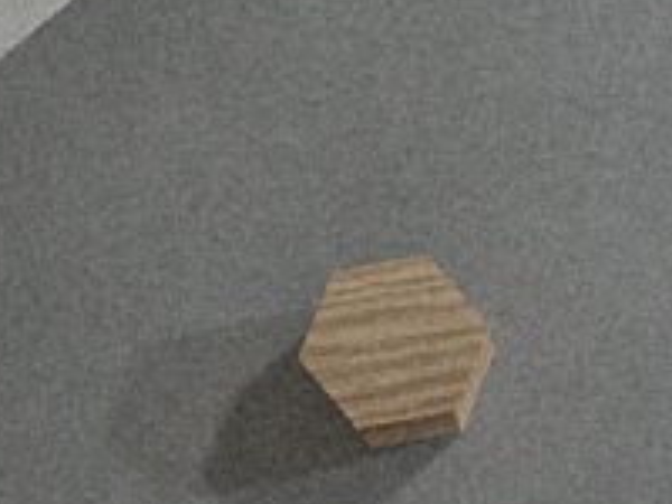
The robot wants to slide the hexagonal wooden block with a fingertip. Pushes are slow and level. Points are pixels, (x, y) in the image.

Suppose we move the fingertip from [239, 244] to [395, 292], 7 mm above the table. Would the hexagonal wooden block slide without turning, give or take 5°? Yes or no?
No
